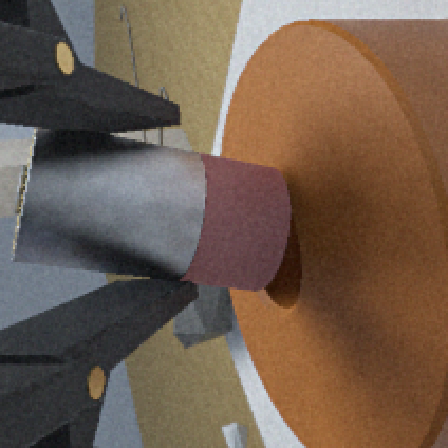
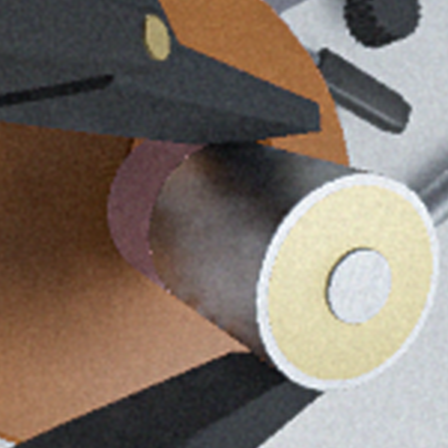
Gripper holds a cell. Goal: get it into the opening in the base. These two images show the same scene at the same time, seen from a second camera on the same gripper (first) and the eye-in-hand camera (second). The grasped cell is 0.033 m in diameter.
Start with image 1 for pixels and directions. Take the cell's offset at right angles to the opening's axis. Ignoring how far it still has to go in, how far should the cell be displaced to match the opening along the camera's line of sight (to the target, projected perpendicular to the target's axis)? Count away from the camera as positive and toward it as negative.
+8.8 mm

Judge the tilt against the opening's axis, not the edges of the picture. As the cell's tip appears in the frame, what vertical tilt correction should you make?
Tip tilted up

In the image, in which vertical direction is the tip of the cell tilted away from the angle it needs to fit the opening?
Down

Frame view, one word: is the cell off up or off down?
up

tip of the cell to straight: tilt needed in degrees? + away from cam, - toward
-3°

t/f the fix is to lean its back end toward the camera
false

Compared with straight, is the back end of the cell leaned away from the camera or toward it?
Toward the camera
